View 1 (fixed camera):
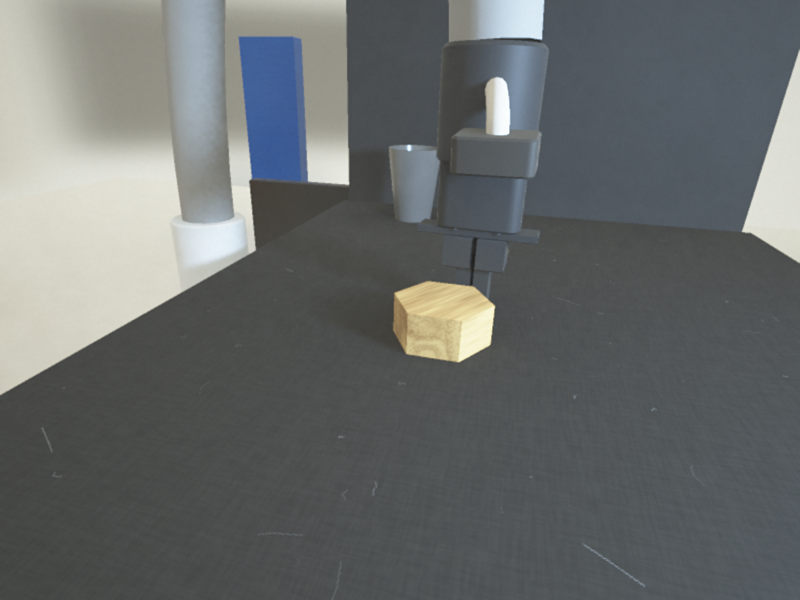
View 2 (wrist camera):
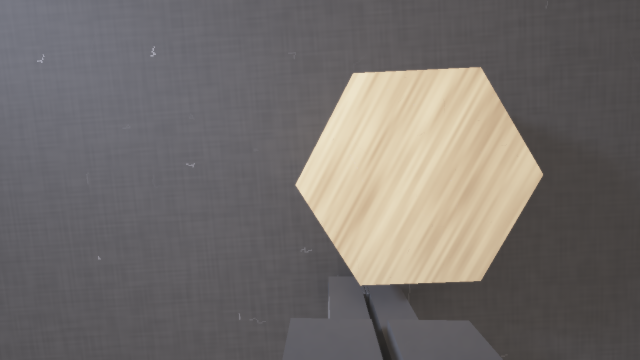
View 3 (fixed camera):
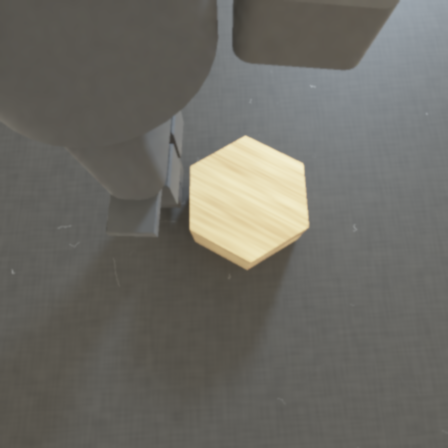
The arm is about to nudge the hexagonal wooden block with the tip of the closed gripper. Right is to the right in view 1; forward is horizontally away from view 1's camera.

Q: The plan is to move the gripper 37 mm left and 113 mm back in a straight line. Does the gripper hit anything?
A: Yes.
